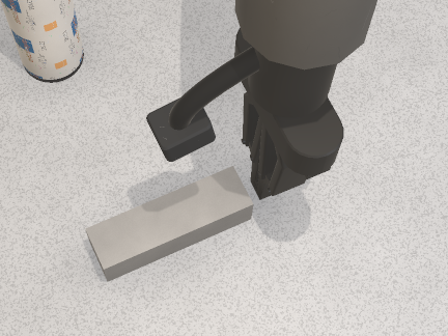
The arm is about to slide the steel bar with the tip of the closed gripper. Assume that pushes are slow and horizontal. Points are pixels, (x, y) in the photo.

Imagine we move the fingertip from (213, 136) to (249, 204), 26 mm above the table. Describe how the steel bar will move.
It slides, and turns clockwise by about 30° (seen from above).
